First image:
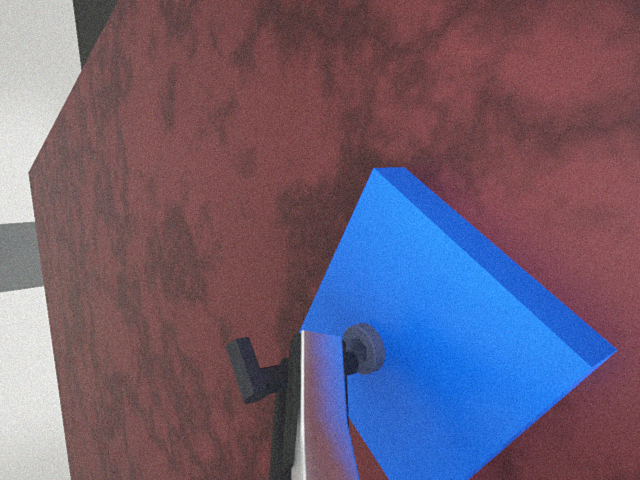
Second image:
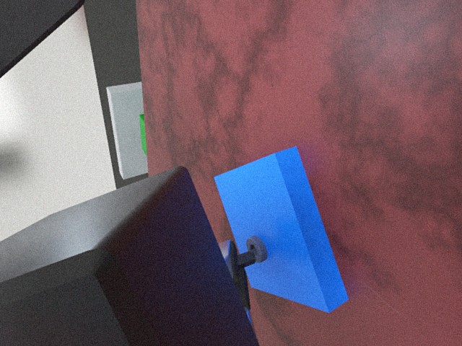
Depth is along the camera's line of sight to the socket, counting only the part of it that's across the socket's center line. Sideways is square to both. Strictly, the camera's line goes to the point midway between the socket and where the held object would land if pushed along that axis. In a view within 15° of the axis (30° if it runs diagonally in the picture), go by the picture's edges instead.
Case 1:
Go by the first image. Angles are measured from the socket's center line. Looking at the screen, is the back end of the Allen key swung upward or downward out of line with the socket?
upward
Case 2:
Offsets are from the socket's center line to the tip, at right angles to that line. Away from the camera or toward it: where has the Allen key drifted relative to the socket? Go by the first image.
Away from it
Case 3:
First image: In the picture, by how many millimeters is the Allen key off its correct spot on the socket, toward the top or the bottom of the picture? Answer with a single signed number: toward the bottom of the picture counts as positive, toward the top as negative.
+2.4 mm
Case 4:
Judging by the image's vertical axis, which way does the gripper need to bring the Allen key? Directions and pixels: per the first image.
Up
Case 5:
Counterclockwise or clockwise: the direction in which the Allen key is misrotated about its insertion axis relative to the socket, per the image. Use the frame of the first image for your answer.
clockwise
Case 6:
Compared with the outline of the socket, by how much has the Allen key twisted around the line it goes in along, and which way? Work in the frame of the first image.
Clockwise, 8°.
